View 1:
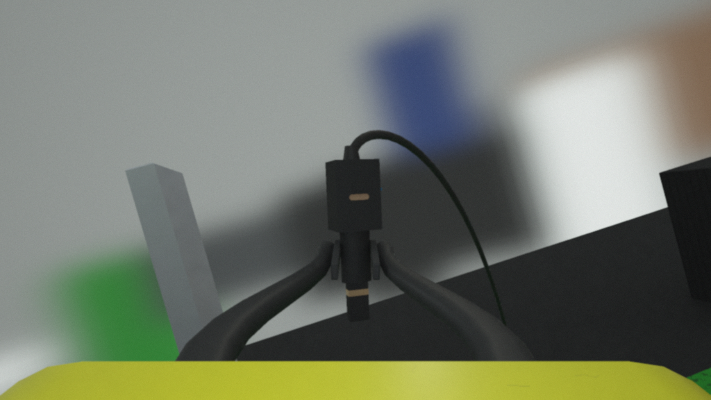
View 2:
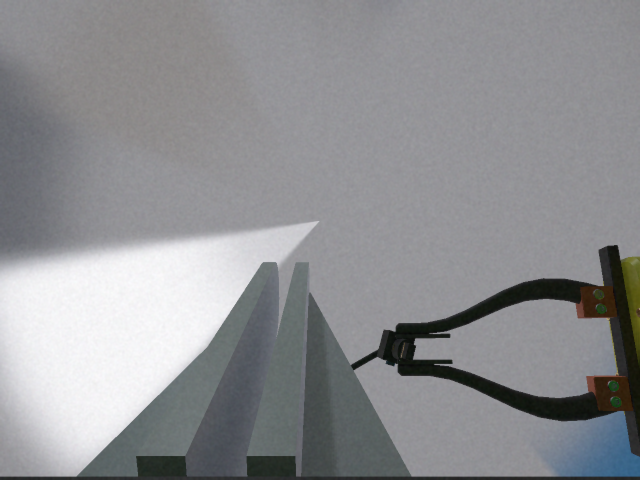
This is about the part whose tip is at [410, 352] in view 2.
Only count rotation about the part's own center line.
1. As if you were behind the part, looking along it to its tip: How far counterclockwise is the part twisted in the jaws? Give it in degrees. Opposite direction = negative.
17
